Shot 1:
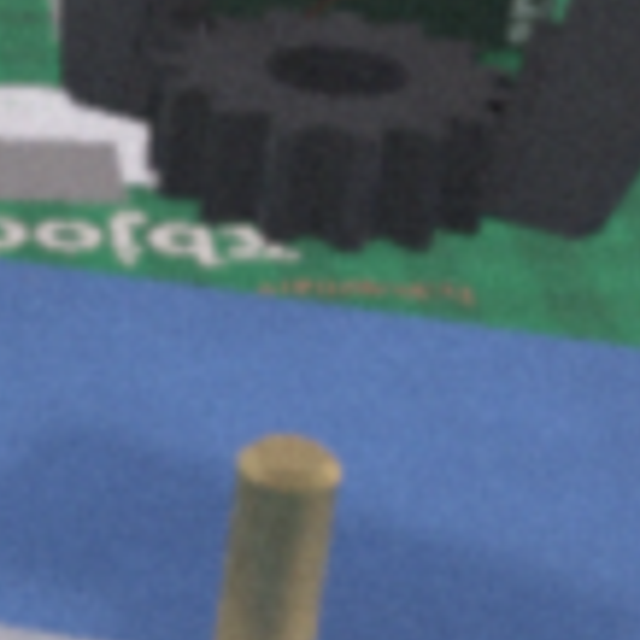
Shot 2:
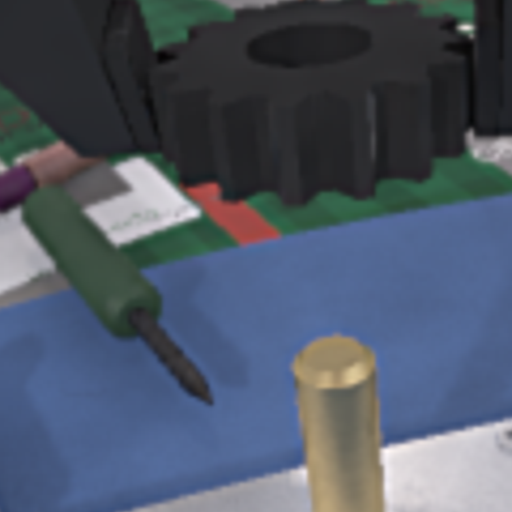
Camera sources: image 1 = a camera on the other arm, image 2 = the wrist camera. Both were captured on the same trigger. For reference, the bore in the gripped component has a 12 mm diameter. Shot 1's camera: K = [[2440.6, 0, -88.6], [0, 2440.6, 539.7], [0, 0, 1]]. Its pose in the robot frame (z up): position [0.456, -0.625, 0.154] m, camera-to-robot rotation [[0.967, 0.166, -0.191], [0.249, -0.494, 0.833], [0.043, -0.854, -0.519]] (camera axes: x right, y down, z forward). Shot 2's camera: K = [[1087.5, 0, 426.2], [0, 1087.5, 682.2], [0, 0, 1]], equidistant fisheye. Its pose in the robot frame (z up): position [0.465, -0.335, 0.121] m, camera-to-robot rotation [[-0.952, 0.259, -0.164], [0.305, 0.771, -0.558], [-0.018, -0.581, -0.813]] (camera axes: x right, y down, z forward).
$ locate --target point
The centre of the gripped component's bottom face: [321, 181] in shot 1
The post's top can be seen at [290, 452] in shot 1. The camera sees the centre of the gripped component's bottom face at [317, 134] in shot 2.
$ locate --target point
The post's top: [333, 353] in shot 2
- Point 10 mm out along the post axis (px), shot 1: [305, 352]
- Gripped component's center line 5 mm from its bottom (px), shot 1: [329, 124]
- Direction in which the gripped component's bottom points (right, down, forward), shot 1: [-0.04, 0.85, 0.52]
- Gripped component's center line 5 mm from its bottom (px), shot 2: [313, 88]
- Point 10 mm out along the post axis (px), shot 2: [326, 278]
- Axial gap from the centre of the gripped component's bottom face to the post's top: 26.4 mm
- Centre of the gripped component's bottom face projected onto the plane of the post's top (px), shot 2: [336, 346]
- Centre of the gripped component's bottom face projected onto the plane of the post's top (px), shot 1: [282, 456]

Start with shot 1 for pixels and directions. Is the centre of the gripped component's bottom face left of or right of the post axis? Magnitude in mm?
Left, 0.7 mm

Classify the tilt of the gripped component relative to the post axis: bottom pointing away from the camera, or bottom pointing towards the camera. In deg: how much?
0°

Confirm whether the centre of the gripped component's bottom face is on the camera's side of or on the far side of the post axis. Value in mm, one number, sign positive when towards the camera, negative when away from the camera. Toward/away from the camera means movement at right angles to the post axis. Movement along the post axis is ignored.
1.1

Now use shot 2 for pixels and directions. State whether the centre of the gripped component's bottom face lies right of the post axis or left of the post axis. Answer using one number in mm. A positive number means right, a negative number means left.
0.4

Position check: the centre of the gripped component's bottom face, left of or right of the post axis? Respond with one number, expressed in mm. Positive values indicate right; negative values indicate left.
0.4

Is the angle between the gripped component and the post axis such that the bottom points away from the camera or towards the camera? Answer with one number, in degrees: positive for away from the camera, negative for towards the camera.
0
